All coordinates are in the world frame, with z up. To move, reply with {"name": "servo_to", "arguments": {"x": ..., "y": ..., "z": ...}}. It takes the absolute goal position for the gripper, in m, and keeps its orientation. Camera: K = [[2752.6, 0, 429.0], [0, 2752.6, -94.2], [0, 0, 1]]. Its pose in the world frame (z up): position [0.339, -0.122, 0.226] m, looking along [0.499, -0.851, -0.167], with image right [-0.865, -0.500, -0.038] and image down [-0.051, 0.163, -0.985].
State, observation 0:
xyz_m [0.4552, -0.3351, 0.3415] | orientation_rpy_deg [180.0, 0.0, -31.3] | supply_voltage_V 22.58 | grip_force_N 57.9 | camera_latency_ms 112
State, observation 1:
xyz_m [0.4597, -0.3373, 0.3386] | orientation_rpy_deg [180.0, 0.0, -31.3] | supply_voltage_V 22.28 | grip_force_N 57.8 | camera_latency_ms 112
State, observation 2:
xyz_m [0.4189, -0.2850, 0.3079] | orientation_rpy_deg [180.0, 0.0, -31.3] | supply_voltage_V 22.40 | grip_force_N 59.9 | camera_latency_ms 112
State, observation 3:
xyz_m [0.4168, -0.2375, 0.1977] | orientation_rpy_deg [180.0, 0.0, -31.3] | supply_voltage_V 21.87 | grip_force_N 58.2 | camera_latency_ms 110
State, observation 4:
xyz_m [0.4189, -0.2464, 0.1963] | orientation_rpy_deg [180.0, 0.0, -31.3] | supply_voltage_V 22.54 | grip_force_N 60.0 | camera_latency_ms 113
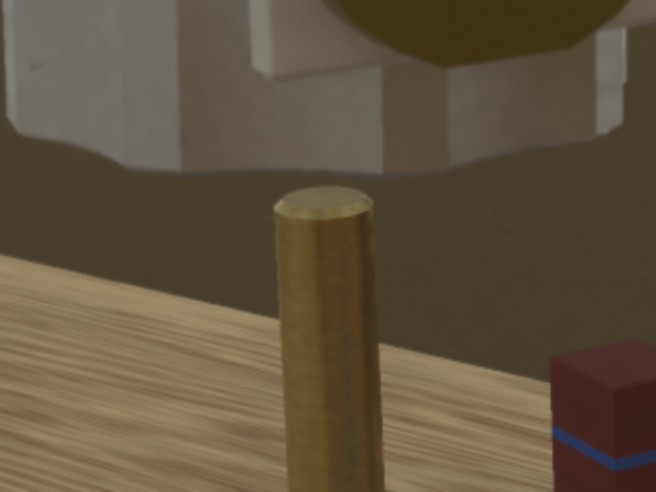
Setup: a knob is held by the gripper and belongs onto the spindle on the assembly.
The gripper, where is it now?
[0.4189, -0.2464, 0.1963]
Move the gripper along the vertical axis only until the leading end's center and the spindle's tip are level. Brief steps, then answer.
Now at [0.4189, -0.2464, 0.1963]
Move by [0.0000, 0.0000, -0.0257]
x: 0.4189 + 0.0000 = 0.4189
y: -0.2464 + 0.0000 = -0.2464
z: 0.1963 - 0.0257 = 0.1706
So: {"name": "servo_to", "arguments": {"x": 0.4189, "y": -0.2464, "z": 0.1706}}
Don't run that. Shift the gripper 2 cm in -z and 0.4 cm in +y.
{"name": "servo_to", "arguments": {"x": 0.4189, "y": -0.2424, "z": 0.1763}}
